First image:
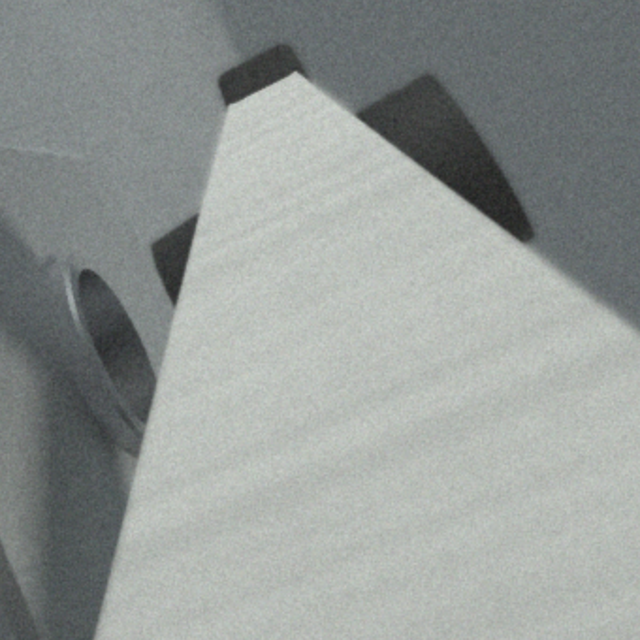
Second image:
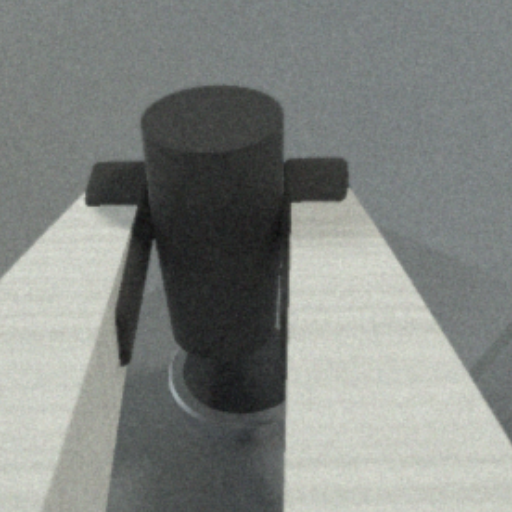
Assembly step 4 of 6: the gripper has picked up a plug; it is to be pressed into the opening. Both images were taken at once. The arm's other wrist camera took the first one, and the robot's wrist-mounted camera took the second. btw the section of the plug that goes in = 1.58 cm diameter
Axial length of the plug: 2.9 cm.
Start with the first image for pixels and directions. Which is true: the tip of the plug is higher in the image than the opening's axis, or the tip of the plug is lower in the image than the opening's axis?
higher

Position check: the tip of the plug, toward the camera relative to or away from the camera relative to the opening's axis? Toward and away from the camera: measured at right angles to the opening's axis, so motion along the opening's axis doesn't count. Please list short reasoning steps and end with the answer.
The first image: tip at [186, 305], opening at [120, 346]
The second image: tip at [224, 325], opening at [245, 366]
Let g be the gap along the axis, d the offset away from the first image's camera, and s the offset downward in the first image
s ≈ -0.8 mm
In the first image it looks 7.1 mm out along the axis: 0.96 g + 0.27 d = 7.1
In the second image it looks -2.4 mm across the axis (right is positive): 0.68 d + 0.73 s = -2.4
Solving: g = 8.1 mm, d = -2.7 mm
Answer: toward

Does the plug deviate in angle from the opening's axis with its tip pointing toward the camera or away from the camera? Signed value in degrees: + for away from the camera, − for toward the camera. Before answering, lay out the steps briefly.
If it were straight, the plug would be seen about 78° from end-on
It's seen about 81° from end-on
Its back end leans 81 - 78 = 3° away from the camera, so its tip points toward the camera
Answer: -3

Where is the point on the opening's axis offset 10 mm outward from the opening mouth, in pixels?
[213, 303]

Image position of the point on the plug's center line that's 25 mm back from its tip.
[432, 177]

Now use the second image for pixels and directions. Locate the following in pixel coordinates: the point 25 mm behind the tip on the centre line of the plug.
[214, 150]

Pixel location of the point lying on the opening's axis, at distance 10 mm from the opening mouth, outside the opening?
[242, 305]

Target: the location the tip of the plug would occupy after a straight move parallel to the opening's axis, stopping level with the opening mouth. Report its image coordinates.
[227, 375]

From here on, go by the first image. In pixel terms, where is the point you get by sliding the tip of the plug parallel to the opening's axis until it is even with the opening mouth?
[110, 341]

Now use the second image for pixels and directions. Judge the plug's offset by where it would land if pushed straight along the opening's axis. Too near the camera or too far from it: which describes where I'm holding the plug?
Too near the camera.

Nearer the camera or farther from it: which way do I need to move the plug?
Farther from it.
